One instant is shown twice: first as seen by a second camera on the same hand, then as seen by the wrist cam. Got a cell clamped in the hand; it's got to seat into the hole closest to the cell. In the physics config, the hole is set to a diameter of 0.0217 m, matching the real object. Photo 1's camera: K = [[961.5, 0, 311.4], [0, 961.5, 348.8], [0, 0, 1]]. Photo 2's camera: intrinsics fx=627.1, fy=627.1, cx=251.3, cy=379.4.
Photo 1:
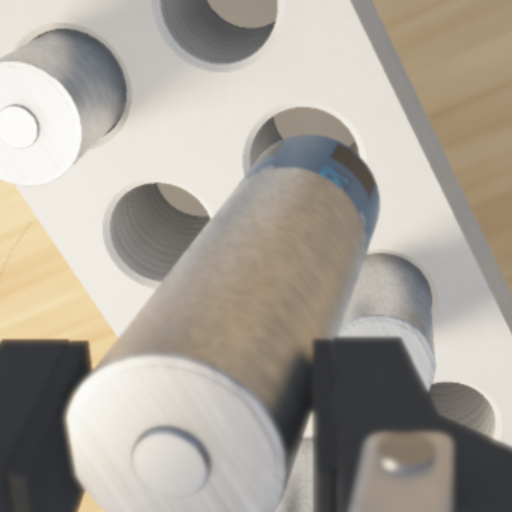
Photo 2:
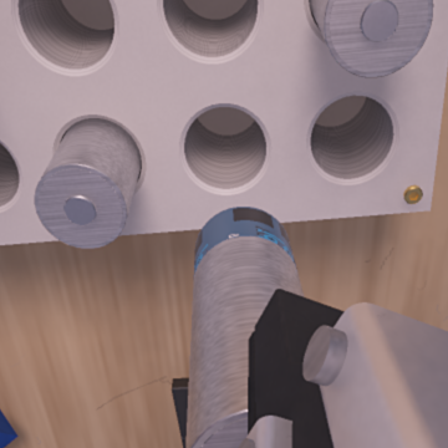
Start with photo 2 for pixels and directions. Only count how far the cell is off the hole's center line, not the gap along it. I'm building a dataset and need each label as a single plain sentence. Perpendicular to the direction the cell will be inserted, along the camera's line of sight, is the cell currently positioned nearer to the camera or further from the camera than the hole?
It is positioned further from the camera.

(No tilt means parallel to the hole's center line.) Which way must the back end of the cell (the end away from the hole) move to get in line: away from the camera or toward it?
Away from the camera

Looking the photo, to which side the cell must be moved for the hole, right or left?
Left

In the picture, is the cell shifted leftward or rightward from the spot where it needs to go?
It's shifted rightward.

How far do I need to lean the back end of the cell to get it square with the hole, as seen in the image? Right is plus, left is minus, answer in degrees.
-2°

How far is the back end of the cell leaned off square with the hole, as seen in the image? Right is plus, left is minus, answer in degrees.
2°
